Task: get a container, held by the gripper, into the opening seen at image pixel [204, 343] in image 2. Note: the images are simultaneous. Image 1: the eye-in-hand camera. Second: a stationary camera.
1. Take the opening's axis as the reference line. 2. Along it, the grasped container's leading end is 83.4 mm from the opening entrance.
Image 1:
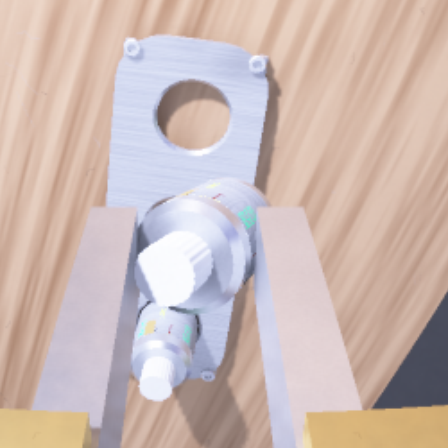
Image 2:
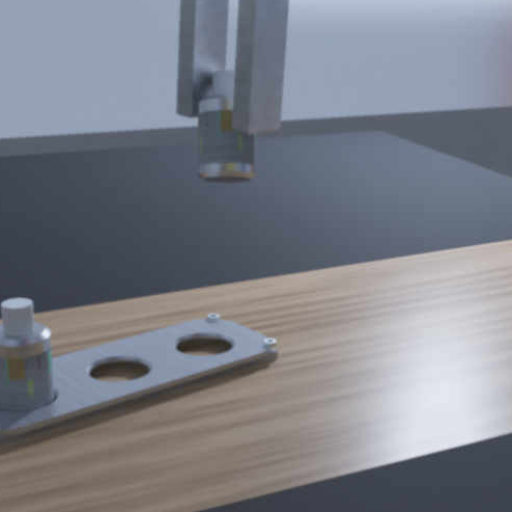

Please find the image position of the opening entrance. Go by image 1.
[192, 117]
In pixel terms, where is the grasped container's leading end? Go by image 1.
[230, 225]
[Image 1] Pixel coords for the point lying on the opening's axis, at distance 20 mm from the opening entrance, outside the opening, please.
[187, 136]
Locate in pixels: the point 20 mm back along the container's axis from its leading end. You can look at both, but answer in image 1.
[207, 242]
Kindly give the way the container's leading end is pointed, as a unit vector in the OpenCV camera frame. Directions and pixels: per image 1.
[0.32, -0.19, 0.93]
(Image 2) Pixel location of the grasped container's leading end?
[226, 179]
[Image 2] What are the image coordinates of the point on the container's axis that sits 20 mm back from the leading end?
[226, 135]
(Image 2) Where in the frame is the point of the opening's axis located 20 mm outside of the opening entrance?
[203, 304]
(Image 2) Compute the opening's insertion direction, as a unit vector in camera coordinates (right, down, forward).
[0.01, 0.96, 0.28]
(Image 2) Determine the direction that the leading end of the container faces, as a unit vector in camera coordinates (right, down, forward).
[0.00, 1.00, -0.07]
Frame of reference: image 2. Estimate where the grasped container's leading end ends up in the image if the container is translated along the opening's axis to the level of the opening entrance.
[228, 353]
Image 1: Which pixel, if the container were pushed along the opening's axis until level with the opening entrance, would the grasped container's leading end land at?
[238, 120]
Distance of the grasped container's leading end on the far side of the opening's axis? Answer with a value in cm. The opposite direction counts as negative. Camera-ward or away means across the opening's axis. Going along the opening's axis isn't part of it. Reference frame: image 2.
-1.27
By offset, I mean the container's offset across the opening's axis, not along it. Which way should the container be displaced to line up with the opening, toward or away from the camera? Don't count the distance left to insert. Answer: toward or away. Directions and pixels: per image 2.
away
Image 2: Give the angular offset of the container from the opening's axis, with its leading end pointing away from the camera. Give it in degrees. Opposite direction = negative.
-20.3
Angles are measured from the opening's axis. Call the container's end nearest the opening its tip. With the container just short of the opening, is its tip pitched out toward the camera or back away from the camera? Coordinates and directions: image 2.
Out toward the camera
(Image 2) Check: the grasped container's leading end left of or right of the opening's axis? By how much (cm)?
right, 1.15 cm
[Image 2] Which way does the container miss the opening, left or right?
right
